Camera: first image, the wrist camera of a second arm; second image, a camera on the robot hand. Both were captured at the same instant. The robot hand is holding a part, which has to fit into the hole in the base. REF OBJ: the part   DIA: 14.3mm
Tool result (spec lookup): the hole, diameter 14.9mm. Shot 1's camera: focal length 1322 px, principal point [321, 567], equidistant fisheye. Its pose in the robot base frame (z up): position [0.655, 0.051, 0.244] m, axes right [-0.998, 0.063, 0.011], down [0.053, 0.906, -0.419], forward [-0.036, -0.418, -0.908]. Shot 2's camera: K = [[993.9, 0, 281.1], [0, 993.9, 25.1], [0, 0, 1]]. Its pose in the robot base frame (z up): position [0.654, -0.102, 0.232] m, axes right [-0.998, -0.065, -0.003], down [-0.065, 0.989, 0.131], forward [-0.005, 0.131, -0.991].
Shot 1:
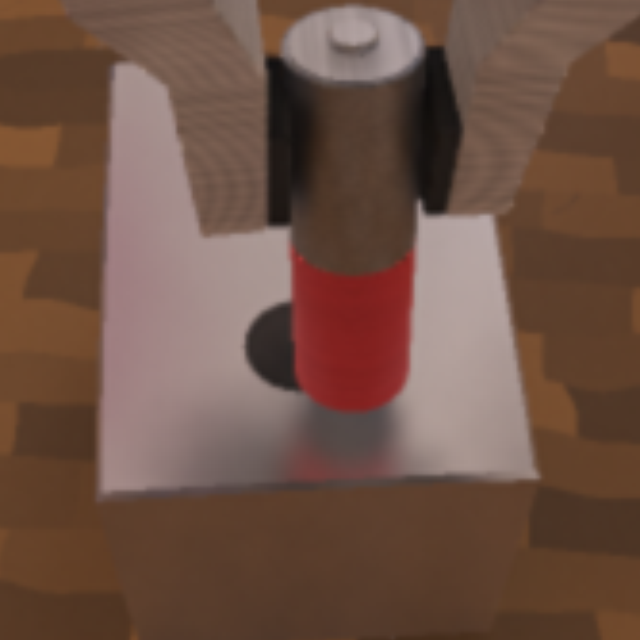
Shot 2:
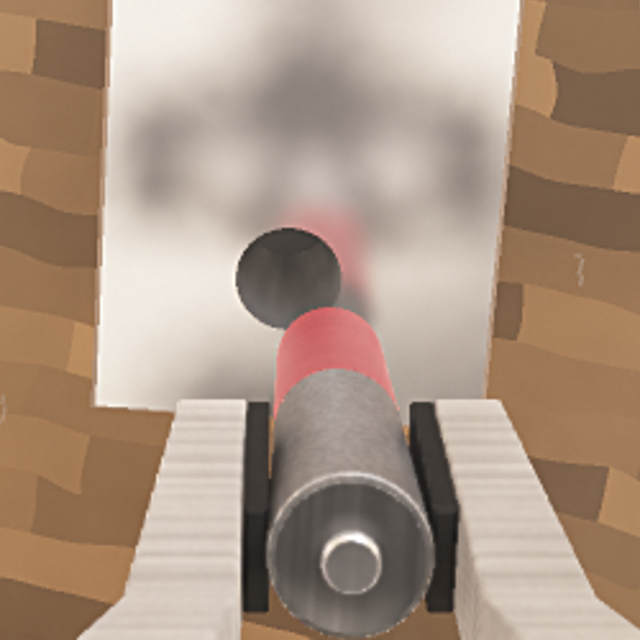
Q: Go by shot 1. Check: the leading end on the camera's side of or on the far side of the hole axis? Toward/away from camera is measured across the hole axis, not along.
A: camera's side
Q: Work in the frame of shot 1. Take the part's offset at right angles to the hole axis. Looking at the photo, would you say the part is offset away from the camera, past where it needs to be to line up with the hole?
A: No
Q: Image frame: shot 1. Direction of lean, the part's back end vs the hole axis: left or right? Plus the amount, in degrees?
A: left, 1.6°
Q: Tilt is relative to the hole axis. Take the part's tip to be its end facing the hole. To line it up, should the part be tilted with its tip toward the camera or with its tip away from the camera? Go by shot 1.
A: Tilt it 7.2° with its tip away from the camera.
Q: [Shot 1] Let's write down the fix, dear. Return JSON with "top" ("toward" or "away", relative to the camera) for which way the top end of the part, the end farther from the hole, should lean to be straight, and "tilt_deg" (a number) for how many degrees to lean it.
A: {"top": "toward", "tilt_deg": 7.2}
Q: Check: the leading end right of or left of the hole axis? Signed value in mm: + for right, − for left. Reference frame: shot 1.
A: +6.8
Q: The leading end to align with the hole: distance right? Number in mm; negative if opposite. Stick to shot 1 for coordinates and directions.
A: -6.8
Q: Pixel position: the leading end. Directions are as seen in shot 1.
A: [352, 370]
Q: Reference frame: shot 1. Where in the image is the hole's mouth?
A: [300, 344]
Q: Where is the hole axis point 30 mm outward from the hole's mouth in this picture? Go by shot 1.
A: [299, 197]
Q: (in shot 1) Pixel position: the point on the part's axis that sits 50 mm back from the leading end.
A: [353, 42]
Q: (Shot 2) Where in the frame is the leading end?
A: [329, 359]
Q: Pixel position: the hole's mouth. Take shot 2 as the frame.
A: [288, 279]
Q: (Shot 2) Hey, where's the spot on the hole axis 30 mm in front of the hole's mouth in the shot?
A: [289, 383]
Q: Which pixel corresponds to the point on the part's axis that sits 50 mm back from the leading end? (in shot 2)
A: [350, 558]
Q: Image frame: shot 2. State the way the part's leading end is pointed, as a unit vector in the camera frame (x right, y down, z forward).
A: [0.01, 0.00, 1.00]
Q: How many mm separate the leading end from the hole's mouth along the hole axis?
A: 6.2 mm
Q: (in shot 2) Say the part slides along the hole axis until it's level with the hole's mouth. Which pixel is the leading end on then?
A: [327, 339]
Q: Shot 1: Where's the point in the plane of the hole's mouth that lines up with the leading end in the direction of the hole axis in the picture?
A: [351, 396]
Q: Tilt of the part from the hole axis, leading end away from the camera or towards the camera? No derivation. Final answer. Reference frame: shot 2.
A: away
